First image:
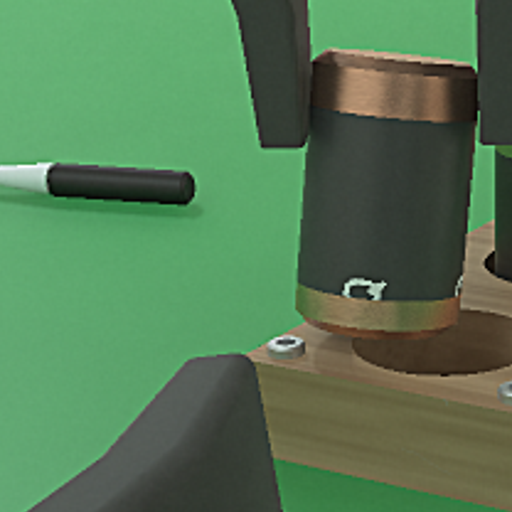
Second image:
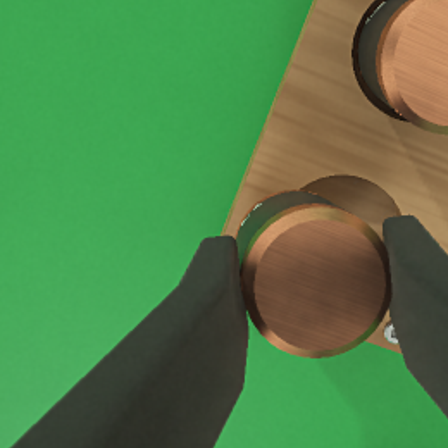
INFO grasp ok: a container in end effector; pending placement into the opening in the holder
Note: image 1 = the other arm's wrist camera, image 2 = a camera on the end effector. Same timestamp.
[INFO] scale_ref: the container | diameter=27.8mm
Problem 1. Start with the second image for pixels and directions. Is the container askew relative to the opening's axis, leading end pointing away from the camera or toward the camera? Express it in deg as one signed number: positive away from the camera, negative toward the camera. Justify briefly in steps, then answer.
Leading end at [292, 247]
30 mm back along its center line: [309, 269]
If it were straight, that would be at [297, 293]
The difference has a component of 19.3 px toward the camera
At about 4.72 px/mm, that's 19.3 / 4.72 = 4.1 mm
Its back end leans asin(4.1 / 30) = 8° that way, so its leading end points away from the camera
Answer: 8
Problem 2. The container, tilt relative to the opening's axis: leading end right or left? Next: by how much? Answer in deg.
6° left
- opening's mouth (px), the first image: [446, 340]
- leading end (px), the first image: [376, 323]
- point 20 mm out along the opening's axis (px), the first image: [445, 230]
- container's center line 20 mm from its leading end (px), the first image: [386, 208]
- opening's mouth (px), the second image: [340, 239]
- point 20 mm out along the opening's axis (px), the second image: [349, 266]
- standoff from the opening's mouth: 3.0 mm
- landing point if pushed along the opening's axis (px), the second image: [291, 243]
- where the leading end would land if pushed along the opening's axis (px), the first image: [377, 340]
